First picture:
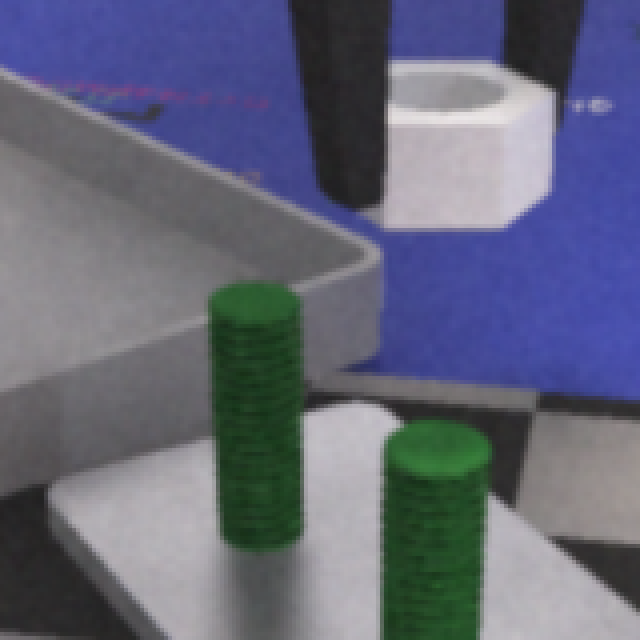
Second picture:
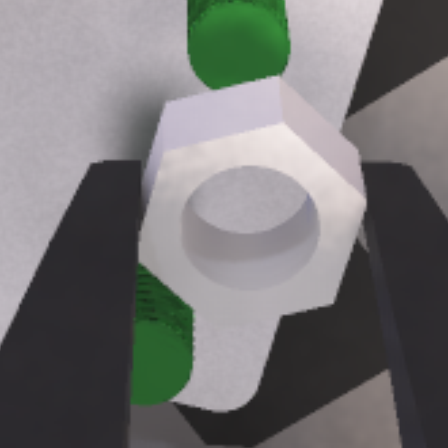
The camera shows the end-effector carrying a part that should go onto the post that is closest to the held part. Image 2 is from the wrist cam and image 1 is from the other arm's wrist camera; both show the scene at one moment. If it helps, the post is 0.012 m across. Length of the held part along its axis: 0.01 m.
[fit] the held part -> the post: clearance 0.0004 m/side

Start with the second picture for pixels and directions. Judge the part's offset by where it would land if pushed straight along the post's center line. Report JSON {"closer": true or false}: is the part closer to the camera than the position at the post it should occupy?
{"closer": false}
